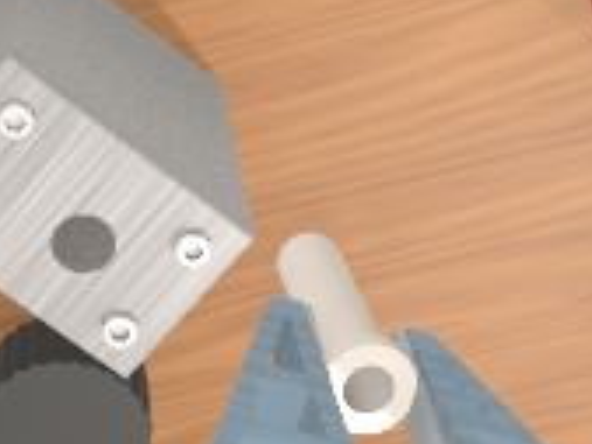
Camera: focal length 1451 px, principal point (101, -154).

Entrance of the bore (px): (83, 244)
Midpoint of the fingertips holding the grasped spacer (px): (347, 331)
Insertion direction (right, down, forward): [-0.01, -0.24, 0.97]
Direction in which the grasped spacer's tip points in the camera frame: [-0.09, -0.21, 0.97]
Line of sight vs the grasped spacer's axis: 31 degrees
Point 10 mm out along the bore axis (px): (82, 287)
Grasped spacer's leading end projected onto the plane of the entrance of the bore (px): (296, 218)
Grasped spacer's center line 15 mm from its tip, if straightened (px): (328, 335)
